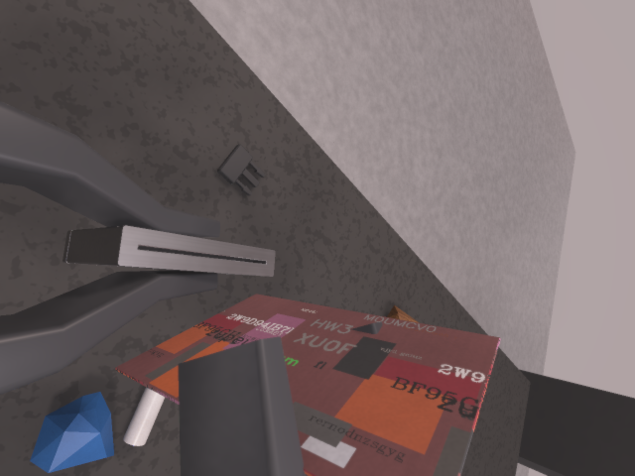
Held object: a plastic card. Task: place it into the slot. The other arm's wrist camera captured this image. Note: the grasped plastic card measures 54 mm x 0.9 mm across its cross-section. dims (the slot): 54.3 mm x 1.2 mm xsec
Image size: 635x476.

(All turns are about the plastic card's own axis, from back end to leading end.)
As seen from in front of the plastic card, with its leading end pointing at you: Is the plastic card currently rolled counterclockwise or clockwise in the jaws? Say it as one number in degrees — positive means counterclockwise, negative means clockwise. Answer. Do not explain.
-22
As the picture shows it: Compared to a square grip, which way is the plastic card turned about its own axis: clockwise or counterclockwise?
Counterclockwise
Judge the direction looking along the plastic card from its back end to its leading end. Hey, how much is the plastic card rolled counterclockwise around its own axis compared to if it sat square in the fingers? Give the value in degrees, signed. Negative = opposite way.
22
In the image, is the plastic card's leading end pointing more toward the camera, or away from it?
Away
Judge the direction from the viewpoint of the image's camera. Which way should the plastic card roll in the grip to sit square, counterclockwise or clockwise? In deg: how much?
Clockwise, 22 deg
